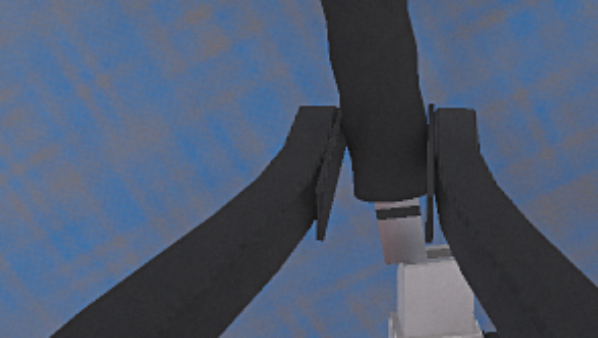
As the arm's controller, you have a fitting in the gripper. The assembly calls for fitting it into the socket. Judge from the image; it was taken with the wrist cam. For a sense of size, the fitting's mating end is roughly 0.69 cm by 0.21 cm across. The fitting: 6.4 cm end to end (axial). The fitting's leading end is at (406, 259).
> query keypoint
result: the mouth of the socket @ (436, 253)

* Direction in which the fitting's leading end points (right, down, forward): [0.14, 0.90, 0.41]
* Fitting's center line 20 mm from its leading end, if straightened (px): (407, 146)
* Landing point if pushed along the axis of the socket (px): (406, 262)
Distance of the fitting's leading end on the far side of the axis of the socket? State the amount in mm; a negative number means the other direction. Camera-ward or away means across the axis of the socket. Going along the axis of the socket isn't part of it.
-3.2
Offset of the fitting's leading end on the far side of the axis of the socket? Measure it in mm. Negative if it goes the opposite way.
-3.2
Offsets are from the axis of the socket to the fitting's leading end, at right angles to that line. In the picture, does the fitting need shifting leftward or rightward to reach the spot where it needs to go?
It needs shifting rightward.
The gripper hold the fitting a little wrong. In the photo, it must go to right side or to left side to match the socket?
Right side
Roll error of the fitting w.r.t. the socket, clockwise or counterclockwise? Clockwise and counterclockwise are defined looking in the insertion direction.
Clockwise
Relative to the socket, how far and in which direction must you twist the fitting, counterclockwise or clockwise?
Twist it 12° counterclockwise.
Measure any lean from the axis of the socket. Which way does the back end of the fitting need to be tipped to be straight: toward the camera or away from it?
The back end needs to be tipped away from the camera.
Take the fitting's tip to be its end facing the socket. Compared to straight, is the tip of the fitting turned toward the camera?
No
